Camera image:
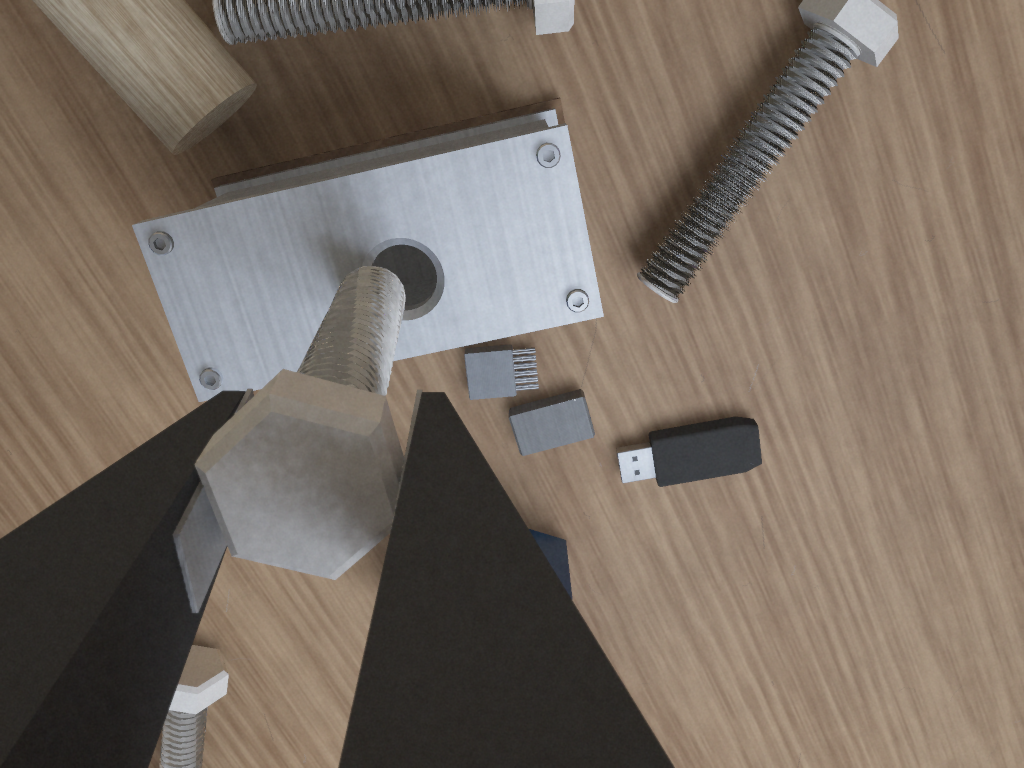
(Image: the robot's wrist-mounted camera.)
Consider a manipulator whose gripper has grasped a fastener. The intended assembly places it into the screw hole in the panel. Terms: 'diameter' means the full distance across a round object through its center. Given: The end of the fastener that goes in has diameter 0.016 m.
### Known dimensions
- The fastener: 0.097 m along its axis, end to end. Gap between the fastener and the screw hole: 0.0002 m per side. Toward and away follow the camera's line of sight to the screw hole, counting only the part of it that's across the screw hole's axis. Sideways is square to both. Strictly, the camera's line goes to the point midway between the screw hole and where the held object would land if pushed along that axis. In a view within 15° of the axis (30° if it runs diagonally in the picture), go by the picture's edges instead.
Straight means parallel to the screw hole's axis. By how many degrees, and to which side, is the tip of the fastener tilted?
3° to the left
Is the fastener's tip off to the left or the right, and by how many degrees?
The left, 3°
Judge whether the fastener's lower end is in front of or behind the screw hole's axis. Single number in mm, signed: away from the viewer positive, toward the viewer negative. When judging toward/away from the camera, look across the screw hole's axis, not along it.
5
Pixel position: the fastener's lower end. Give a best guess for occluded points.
(372, 297)
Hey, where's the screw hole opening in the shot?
(402, 279)
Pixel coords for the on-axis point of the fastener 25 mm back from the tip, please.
(361, 329)
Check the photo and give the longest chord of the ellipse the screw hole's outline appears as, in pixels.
69
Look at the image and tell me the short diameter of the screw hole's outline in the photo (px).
65
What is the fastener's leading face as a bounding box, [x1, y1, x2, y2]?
[341, 267, 403, 326]
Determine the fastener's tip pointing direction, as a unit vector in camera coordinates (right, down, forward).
[-0.05, -0.37, 0.93]
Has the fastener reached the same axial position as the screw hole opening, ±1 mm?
No
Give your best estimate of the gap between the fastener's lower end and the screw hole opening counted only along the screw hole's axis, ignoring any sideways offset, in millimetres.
7
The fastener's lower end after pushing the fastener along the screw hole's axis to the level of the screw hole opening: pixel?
(376, 290)
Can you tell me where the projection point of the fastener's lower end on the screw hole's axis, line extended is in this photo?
(399, 286)
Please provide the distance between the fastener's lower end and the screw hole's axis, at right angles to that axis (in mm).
7
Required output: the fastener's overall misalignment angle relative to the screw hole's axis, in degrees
3
